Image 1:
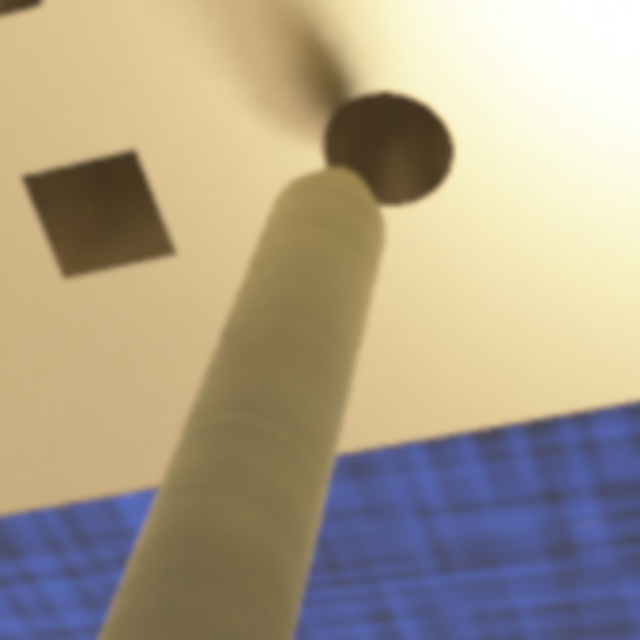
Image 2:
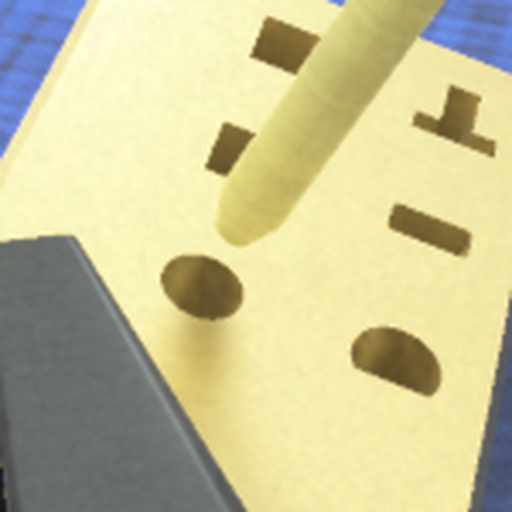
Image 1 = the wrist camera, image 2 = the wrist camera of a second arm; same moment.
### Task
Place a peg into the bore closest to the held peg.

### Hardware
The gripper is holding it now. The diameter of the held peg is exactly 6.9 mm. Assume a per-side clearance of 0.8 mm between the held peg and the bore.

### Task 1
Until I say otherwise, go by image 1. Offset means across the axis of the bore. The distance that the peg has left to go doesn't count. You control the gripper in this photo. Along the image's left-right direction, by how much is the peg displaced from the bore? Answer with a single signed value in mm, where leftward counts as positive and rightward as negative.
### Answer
+3.0 mm
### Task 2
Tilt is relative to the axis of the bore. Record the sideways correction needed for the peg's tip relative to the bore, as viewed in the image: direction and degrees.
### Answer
Left, 6°
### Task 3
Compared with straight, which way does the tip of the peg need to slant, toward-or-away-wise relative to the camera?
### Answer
Toward the camera
